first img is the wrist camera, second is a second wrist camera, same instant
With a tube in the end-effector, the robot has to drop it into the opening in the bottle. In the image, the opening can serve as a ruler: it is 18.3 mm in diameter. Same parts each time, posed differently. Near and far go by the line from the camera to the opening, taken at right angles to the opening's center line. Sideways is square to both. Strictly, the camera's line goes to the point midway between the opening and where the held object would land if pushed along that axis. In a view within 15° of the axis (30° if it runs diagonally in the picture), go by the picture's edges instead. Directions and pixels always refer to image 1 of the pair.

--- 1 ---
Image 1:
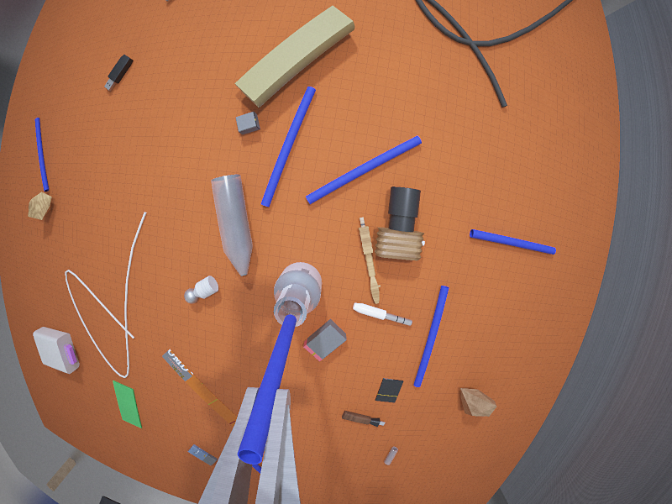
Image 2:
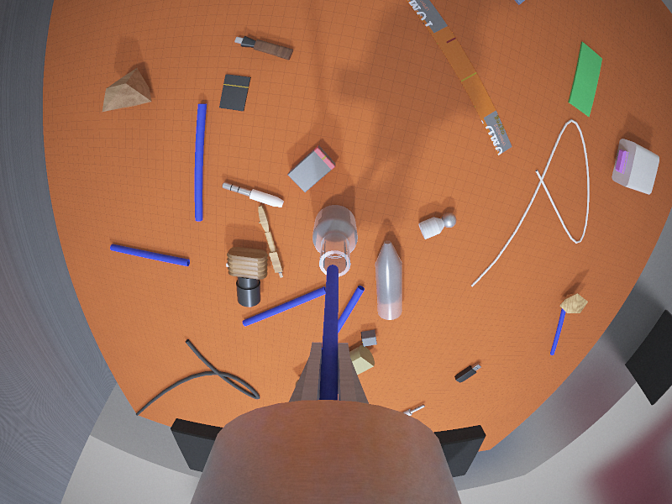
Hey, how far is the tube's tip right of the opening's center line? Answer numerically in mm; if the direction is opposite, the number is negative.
+2.1
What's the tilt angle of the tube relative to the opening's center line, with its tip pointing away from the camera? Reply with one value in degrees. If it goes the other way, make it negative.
0

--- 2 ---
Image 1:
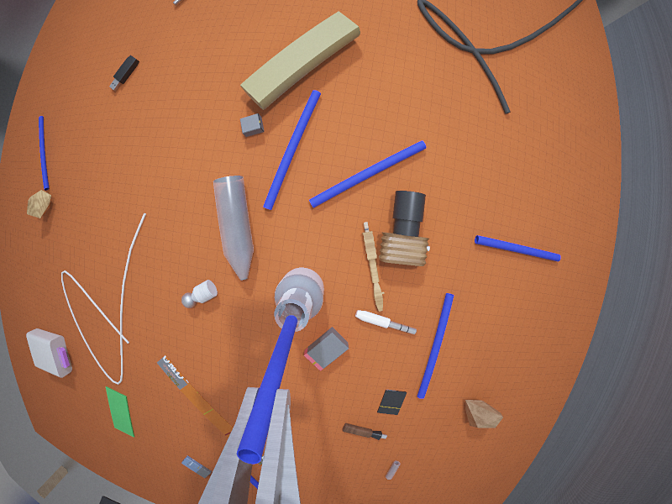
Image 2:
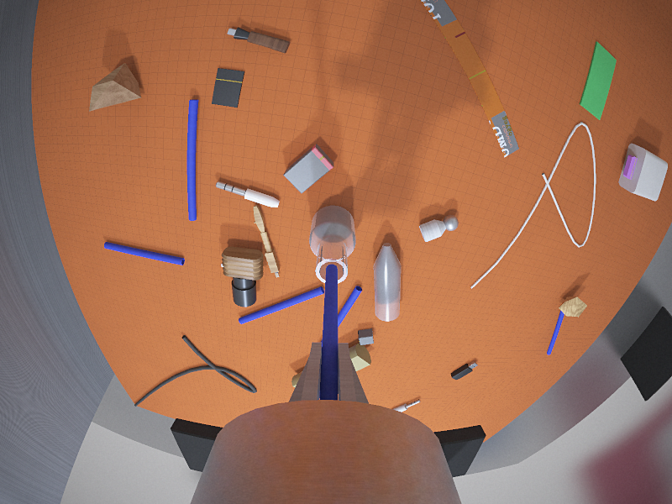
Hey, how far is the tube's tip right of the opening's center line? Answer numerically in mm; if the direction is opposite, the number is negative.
+1.2
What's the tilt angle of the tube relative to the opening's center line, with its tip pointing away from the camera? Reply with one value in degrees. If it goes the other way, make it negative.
-3
